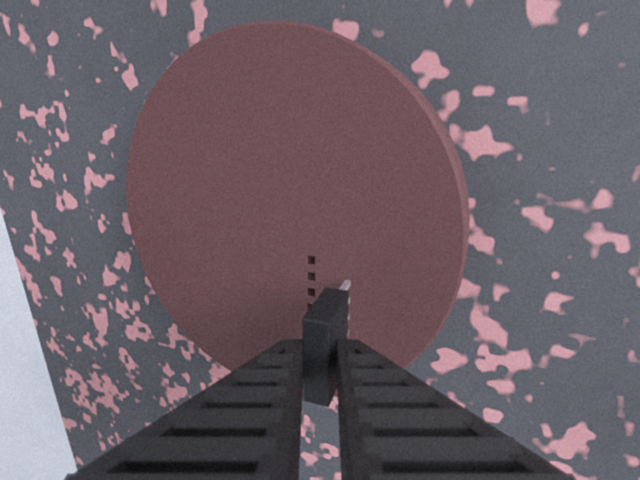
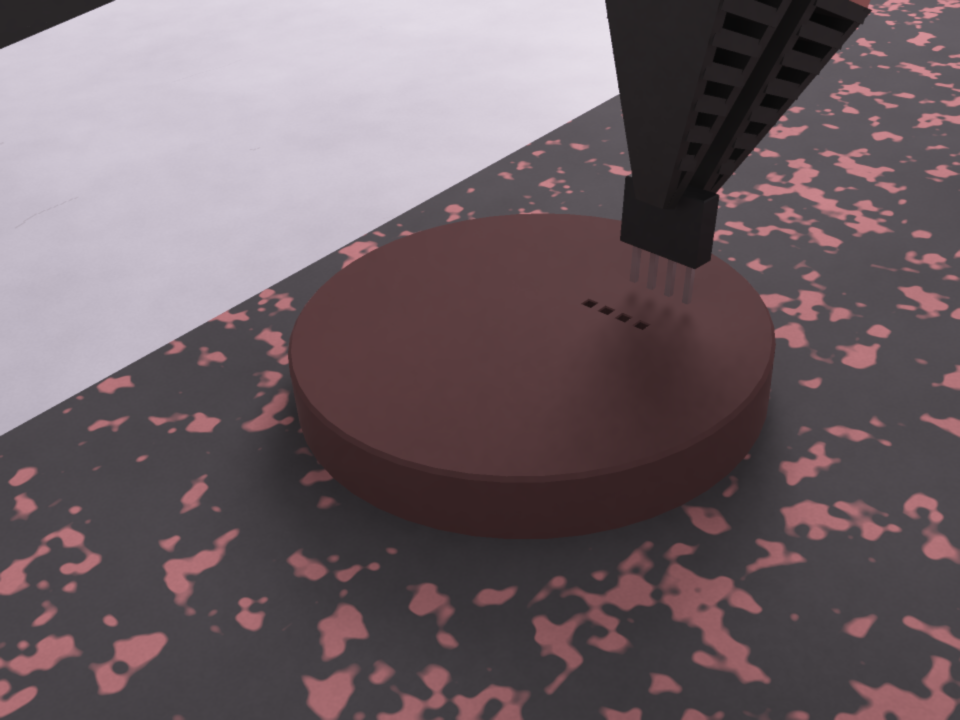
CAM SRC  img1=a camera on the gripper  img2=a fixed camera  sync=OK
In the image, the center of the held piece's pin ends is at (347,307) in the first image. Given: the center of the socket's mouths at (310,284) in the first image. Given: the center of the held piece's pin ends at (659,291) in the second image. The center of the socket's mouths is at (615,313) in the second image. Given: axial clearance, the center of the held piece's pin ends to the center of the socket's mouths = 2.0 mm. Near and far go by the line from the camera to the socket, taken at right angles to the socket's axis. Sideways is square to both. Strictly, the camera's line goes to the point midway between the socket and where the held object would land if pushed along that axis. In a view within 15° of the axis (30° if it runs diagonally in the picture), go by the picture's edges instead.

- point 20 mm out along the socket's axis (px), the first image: (277,315)
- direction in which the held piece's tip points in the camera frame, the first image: [0.32, -0.29, 0.90]
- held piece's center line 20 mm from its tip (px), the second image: (668,214)
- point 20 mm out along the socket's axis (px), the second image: (616,238)
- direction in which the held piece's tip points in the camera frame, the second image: [-0.01, 0.85, 0.53]
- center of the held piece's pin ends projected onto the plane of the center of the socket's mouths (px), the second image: (659,298)
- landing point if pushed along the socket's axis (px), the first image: (349,304)

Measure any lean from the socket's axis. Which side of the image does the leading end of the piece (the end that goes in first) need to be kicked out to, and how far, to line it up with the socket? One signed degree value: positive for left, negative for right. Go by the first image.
-4°

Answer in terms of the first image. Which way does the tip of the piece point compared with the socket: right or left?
Left

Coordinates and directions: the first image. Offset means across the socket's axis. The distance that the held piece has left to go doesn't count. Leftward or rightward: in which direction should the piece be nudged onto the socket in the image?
Leftward

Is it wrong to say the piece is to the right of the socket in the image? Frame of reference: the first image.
No
